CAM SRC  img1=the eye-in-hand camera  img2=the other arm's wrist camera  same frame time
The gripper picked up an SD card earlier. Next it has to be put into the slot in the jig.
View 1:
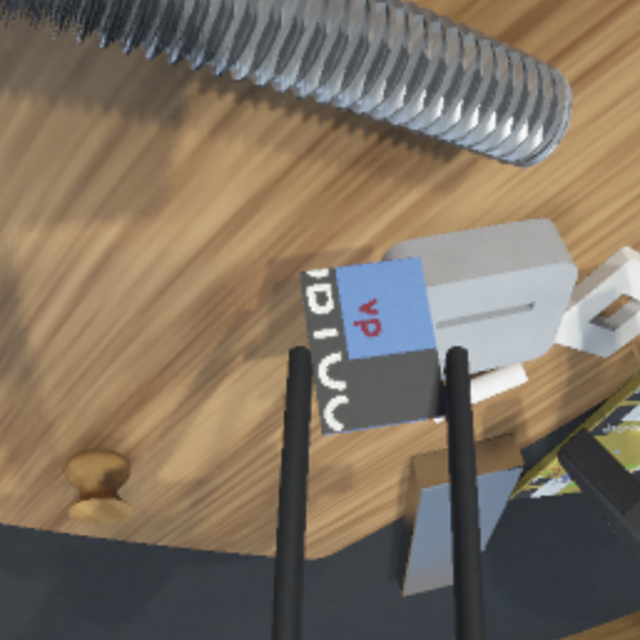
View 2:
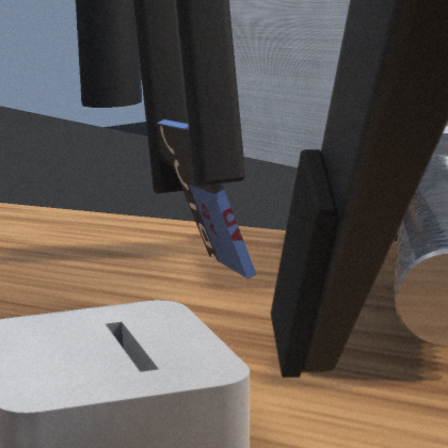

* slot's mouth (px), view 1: (486, 315)
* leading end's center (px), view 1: (359, 265)
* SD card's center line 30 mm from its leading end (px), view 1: (384, 415)
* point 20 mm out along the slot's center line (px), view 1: (513, 385)
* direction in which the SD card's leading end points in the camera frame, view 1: [-0.16, -0.97, 0.19]
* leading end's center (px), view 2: (231, 265)
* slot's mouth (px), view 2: (130, 345)
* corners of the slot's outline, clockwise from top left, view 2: (105, 323), (121, 321), (159, 369), (140, 372)
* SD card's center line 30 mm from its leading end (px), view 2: (180, 133)
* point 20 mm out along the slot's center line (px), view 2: (125, 234)
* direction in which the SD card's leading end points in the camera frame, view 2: [0.39, 0.86, 0.33]
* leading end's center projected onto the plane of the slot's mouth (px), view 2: (232, 277)
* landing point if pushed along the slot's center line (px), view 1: (356, 255)
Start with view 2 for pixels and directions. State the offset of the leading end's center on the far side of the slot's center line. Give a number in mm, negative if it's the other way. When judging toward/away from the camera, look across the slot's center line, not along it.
+38.9
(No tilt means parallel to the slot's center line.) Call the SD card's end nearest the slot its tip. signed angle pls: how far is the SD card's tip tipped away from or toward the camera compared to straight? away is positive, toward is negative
+2°
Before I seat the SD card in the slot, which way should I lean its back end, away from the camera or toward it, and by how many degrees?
Away from the camera, by 2 degrees.
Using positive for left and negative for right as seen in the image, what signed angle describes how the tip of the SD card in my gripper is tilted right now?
-20°
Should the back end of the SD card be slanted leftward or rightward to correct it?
It should be slanted rightward.
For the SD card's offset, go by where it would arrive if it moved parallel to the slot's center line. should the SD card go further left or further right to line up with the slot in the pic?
further left
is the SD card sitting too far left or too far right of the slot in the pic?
too far right
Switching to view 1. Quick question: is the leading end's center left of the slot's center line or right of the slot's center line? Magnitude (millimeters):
left, 22.1 mm
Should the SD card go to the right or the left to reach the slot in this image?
The right
